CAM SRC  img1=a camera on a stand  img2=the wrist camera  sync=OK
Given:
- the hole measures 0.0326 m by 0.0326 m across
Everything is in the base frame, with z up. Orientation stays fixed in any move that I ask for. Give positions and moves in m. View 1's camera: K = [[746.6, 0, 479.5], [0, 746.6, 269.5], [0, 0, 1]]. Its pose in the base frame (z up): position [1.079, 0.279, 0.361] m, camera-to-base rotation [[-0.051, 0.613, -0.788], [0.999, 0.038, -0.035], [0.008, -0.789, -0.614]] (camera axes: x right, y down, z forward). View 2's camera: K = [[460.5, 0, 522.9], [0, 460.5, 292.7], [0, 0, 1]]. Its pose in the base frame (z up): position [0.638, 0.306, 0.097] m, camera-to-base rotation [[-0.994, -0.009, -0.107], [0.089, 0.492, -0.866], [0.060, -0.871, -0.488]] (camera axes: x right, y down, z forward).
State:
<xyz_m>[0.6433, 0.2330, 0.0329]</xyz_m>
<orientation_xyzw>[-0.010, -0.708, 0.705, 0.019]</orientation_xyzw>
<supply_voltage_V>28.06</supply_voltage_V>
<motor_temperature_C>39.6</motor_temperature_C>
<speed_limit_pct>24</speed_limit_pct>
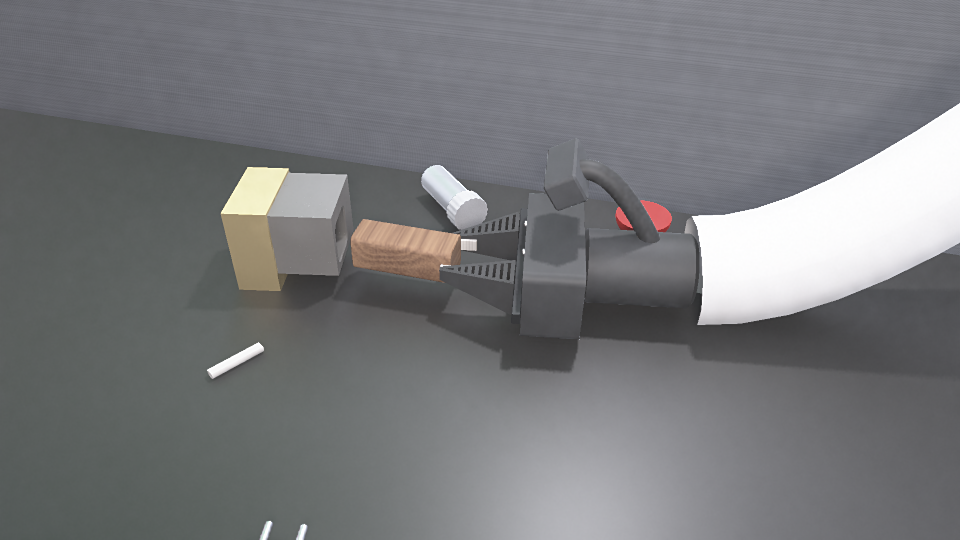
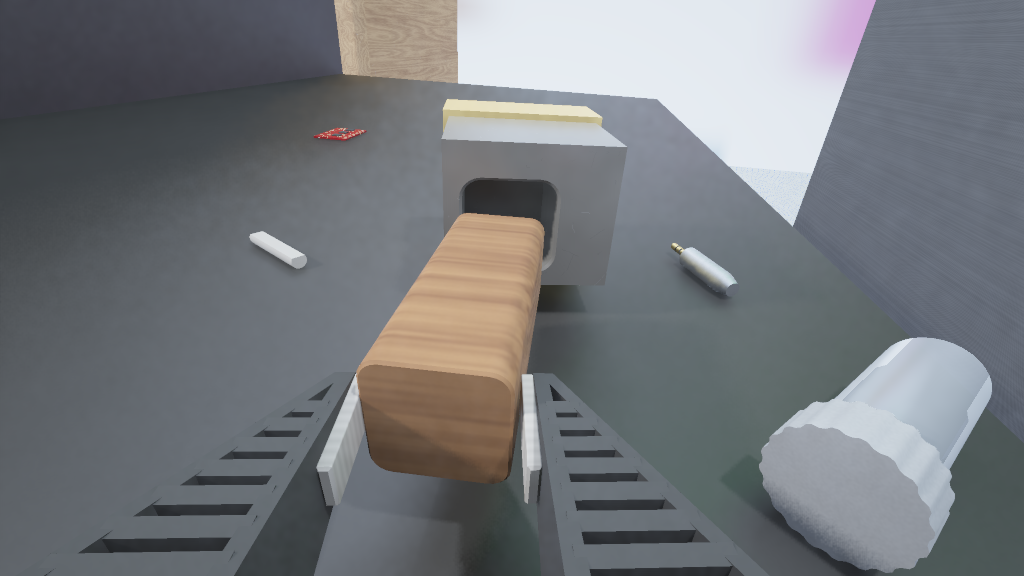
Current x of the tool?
0.6433 m

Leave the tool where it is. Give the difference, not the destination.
[0.0000, 0.0000, 0.0000]
